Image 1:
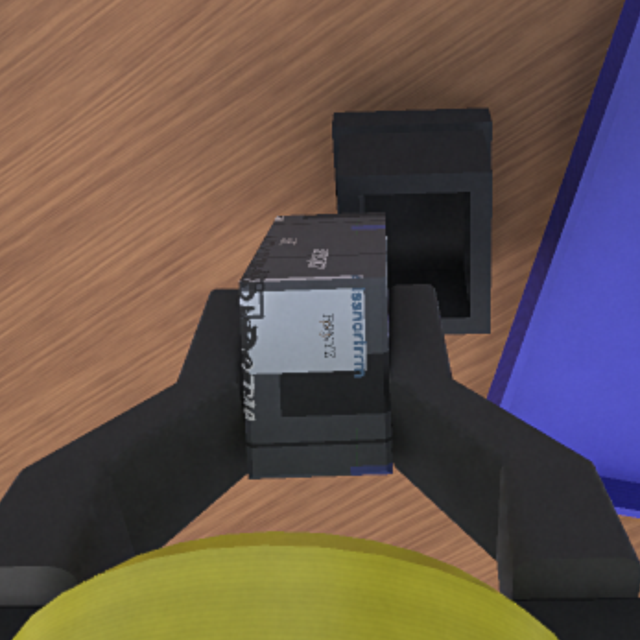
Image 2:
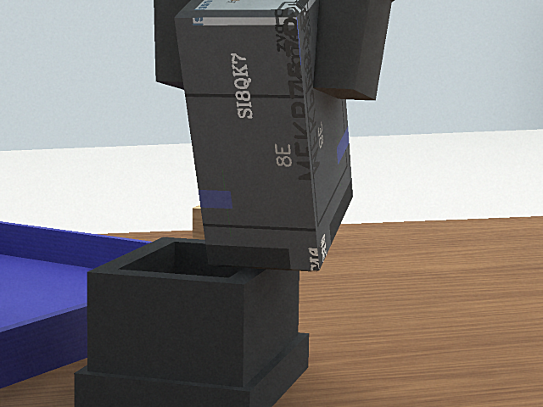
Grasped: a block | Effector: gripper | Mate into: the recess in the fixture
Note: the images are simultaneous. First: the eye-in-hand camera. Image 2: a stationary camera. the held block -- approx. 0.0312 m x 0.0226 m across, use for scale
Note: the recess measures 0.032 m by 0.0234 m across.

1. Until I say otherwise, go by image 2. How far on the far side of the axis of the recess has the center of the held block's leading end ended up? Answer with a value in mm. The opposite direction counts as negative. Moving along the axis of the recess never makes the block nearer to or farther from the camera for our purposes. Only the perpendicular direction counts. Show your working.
Image 2: tip at [284, 233], recess at [199, 258]
Image 1: tip at [334, 285], recess at [416, 258]
Let g be the gap along the axis, d the offset away from image 2's camera, and s the offset to the right in image 2
s ≈ 17.5 mm
In image 2 it looks 5.3 mm out along the axis: 0.98 g + 0.2 d - 0.01 s = 5.3
In image 1 it looks 5.0 mm out along the axis: 0.55 g + 0.8 d + 0.24 s = 5.0
Solving: g = 6.3 mm, d = -3.3 mm
Answer: -3.3
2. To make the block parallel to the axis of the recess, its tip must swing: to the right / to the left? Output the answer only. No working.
left
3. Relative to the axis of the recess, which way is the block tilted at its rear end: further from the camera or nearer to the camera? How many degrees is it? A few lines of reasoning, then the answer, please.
If it were straight, the block would be seen about 80° from end-on
It's seen about 62° from end-on
Its rear end leans 80 - 62 = 18° nearer to the camera, so its tip points further from the camera
Answer: nearer, 18°
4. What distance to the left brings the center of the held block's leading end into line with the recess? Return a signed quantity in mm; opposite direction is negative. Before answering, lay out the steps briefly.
Tip at [284, 233], recess at [199, 258]
Gap along the axis ≈ 6.1 mm
Pushed straight in, it lands at [283, 262]
Its miss has a component of 84.0 px to the right
Scale that way ≈ 4.81 px/mm
Offset = 84.0 / 4.81 = 17.5 mm
Answer: 17.5
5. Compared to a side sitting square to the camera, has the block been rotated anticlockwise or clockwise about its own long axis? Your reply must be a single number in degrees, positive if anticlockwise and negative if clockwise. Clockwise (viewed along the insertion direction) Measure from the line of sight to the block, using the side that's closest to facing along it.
-18
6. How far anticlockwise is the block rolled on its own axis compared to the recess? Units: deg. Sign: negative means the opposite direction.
0
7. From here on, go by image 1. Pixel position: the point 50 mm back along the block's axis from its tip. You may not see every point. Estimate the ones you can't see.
[317, 374]
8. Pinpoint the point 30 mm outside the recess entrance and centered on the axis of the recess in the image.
[420, 348]
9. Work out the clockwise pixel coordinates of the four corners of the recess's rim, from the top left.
[359, 195], [470, 191], [470, 317], [365, 320]
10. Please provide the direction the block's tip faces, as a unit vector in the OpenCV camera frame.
[-0.01, -0.07, 1.00]
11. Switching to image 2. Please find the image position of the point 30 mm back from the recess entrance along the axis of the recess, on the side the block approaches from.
[200, 115]
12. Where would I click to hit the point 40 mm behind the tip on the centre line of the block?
[265, 49]
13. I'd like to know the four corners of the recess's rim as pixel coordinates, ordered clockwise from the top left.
[117, 269], [174, 241], [274, 248], [228, 277]
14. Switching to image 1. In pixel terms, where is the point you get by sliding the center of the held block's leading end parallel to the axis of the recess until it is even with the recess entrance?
[335, 269]
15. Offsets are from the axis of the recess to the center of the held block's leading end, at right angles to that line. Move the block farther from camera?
No
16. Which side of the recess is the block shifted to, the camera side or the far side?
The far side, 3.3 mm.
